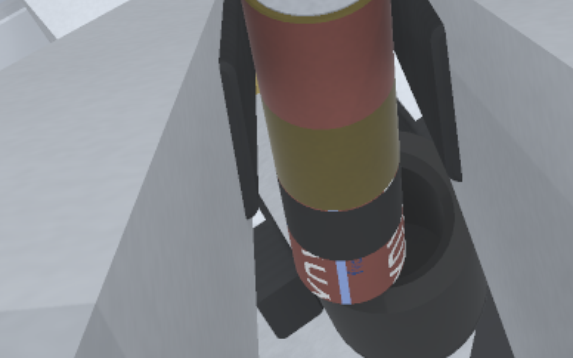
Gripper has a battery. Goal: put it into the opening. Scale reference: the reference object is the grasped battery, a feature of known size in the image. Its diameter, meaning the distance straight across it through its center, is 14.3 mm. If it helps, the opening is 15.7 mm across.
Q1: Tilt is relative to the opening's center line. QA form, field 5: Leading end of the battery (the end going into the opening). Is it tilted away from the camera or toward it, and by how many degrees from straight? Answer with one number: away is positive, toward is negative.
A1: -7°
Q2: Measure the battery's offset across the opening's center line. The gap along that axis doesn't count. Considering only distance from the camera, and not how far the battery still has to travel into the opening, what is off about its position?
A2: It is too close to the camera
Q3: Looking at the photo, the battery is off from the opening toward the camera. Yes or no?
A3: Yes
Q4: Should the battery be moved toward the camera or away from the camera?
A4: away from the camera
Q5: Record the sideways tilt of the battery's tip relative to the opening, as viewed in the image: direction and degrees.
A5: Left, 8°
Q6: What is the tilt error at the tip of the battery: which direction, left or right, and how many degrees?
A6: Left, 8°
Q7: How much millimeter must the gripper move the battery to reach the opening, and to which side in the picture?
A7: 6 mm to the right
